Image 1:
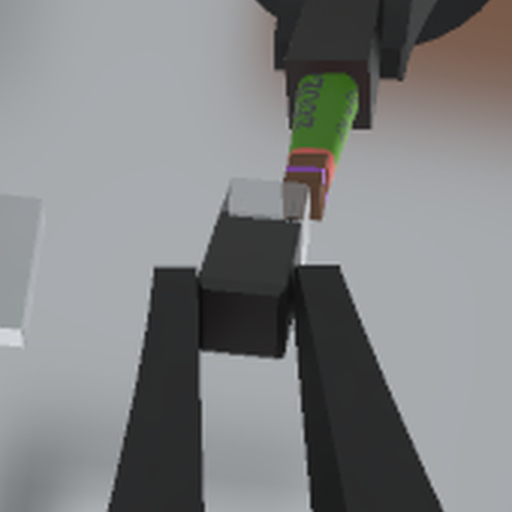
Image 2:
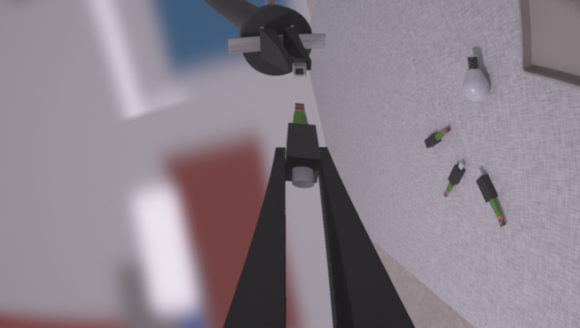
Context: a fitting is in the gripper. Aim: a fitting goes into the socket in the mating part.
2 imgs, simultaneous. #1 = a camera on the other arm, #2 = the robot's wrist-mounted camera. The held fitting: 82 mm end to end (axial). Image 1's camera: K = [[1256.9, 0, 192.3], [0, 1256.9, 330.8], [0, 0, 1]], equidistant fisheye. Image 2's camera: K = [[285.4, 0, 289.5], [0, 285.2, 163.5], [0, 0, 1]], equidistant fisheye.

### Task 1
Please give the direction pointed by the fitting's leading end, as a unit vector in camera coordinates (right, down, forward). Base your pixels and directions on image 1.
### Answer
[-0.20, 0.58, -0.79]
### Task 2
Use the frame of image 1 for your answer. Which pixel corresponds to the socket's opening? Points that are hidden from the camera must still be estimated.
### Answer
(269, 214)
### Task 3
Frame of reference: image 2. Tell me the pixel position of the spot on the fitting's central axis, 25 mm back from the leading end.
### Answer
(300, 123)
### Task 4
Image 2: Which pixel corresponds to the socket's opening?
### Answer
(299, 72)
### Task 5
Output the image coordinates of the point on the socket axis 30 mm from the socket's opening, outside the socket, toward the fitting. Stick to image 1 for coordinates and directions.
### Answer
(297, 111)
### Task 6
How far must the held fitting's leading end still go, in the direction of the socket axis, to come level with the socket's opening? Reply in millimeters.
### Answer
29.9 mm
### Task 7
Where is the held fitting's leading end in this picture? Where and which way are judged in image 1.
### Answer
(301, 204)
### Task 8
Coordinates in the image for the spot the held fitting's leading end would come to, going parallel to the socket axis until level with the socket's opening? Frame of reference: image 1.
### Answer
(275, 316)
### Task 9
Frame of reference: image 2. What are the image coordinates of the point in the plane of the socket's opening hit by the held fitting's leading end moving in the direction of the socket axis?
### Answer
(297, 91)
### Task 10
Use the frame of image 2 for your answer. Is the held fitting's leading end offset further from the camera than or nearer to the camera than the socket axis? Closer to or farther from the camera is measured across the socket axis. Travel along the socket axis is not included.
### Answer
Further
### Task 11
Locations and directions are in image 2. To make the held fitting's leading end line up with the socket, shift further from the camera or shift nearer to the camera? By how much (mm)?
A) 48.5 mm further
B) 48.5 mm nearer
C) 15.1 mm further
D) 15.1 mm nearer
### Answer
D
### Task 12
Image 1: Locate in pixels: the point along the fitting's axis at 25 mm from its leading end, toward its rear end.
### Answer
(320, 129)
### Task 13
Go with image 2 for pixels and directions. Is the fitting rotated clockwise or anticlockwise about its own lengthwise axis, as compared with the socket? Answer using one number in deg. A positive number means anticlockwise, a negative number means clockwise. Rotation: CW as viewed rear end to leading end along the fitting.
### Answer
-5
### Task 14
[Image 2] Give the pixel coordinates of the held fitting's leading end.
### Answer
(299, 107)
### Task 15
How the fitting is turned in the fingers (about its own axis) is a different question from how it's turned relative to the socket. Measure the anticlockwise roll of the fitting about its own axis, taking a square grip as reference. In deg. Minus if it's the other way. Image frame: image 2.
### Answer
-5
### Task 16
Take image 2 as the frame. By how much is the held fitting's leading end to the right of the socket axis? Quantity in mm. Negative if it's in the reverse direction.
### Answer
-2.8
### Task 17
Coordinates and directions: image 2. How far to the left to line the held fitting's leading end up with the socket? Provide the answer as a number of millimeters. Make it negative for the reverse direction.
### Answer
-2.8
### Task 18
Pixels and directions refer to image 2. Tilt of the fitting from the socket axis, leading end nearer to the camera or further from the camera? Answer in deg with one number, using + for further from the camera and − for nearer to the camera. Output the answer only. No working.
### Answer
1
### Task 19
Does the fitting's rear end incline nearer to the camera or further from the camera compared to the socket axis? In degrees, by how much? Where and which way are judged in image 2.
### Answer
1° nearer
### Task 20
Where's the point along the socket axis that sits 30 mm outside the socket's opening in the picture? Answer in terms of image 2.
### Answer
(301, 85)
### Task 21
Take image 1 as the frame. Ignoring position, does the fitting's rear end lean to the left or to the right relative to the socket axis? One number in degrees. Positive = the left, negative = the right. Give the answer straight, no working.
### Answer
0
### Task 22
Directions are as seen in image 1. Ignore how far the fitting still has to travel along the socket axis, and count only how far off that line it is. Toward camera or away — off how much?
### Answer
14.9 mm away from the camera.
